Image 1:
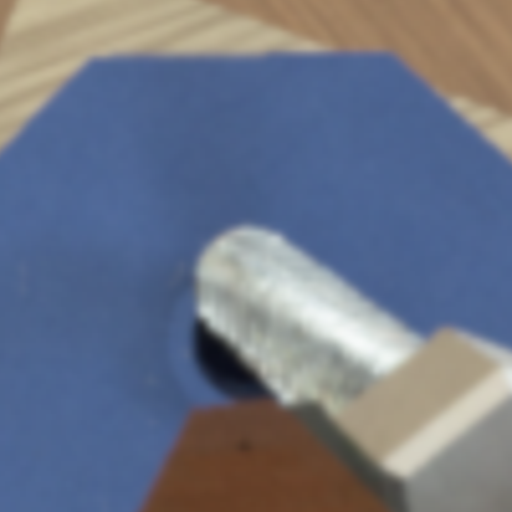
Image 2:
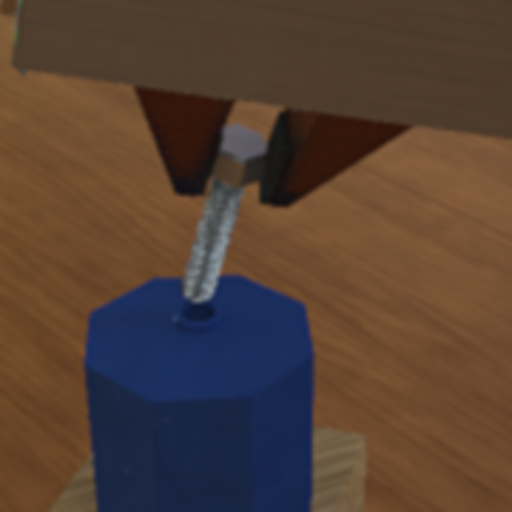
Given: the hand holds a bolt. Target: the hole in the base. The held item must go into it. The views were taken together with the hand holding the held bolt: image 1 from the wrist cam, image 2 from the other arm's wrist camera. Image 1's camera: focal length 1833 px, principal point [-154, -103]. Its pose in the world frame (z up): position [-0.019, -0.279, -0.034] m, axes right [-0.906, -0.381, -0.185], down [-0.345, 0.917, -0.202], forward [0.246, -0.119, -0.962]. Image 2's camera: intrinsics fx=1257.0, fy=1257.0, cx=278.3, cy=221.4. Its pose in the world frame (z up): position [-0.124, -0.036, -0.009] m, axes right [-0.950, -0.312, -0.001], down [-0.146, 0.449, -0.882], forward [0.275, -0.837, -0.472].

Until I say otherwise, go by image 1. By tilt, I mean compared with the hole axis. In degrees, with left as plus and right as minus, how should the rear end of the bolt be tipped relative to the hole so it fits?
+13°
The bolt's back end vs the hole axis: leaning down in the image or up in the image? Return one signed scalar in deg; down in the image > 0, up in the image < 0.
+13
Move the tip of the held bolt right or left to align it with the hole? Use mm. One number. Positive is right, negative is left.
+0.1
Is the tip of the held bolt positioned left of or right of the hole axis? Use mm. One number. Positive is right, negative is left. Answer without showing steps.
-0.1
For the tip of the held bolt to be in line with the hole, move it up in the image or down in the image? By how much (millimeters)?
down, 4.3 mm
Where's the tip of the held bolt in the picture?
[247, 282]
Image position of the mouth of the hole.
[250, 343]
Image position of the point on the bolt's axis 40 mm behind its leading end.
[467, 471]
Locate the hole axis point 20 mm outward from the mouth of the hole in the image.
[259, 353]
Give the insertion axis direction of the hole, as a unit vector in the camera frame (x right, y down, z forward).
[0.18, 0.20, 0.96]
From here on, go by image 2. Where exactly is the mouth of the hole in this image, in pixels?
[198, 312]
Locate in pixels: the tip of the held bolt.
[196, 291]
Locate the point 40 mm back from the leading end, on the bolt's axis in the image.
[233, 167]
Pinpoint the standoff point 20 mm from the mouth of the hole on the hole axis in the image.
[195, 240]
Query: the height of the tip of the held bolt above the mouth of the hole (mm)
3.5 mm
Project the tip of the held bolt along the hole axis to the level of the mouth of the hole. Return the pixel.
[197, 303]
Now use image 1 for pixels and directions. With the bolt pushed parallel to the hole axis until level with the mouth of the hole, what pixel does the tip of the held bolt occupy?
[246, 282]
